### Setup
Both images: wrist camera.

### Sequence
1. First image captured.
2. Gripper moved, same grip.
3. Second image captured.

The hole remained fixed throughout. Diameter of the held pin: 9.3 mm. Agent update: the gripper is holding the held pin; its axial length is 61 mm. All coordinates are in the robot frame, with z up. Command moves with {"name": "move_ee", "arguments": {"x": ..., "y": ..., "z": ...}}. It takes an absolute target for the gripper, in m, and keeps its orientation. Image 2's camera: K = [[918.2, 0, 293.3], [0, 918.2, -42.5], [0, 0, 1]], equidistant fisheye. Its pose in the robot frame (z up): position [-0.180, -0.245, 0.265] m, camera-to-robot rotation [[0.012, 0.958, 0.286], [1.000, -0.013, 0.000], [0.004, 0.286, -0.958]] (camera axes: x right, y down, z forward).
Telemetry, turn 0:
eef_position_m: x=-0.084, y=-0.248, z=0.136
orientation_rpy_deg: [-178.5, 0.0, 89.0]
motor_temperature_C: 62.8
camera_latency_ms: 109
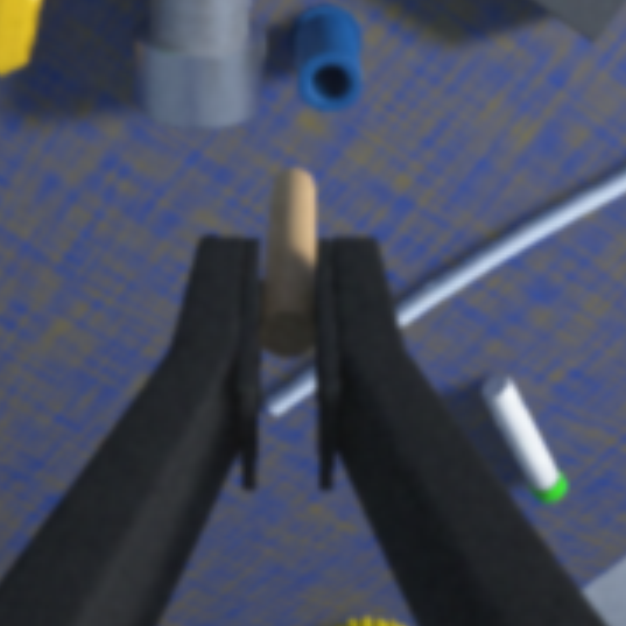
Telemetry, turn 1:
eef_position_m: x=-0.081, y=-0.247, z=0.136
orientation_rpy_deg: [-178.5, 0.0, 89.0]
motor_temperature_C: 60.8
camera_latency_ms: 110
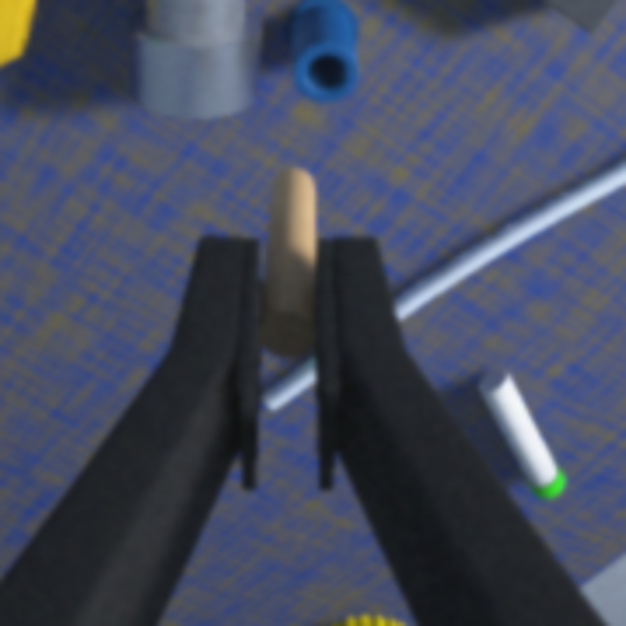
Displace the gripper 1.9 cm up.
{"name": "move_ee", "arguments": {"x": -0.081, "y": -0.247, "z": 0.155}}
